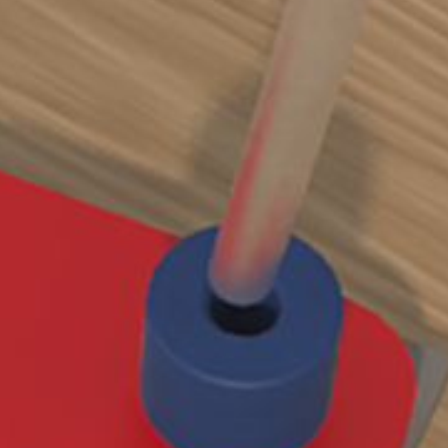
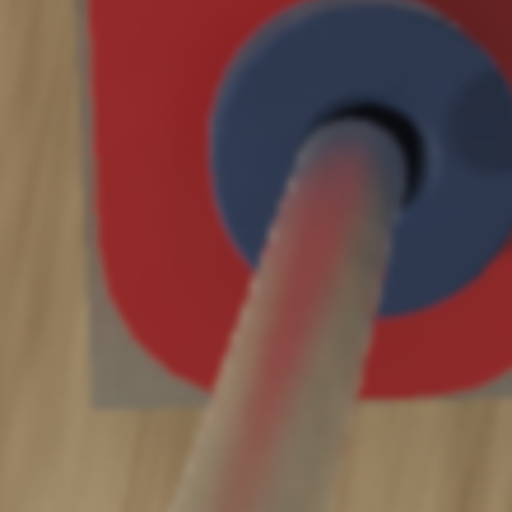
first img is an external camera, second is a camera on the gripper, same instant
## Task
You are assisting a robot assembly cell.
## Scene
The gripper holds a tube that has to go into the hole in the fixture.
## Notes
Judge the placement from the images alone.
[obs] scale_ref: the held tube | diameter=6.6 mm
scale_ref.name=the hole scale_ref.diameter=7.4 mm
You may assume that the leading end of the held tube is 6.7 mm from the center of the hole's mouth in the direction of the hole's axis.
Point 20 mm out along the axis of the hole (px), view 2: (388, 201)
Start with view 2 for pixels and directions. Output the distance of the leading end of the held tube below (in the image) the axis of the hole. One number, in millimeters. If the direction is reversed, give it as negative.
-0.1
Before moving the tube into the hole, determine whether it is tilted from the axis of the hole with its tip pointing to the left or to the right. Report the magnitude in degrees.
Right, 6.4 deg
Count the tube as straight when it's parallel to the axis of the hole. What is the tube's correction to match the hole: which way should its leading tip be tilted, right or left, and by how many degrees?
Left, 6.4 degrees
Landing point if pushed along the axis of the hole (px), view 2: (346, 161)
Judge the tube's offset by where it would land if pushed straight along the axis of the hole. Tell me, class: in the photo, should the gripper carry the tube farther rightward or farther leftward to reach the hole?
It should carry it farther rightward.
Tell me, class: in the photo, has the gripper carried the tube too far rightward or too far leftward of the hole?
It has carried it too far leftward.
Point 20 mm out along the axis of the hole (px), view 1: (257, 184)
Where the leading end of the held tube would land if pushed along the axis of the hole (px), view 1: (237, 312)
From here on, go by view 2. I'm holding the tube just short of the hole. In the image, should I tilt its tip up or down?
Down
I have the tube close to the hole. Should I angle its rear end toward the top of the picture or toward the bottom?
Top
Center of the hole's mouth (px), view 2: (370, 163)
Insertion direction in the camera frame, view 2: [0.08, -0.10, 0.99]
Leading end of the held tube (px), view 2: (351, 172)
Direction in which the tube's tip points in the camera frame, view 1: [-0.09, 0.37, 0.92]
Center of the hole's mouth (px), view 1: (244, 301)
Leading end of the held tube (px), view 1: (241, 274)
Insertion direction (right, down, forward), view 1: [-0.02, 0.52, 0.86]
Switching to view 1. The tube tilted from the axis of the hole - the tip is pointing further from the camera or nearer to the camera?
Further
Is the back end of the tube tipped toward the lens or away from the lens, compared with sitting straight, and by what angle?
Toward the lens, 8.6°
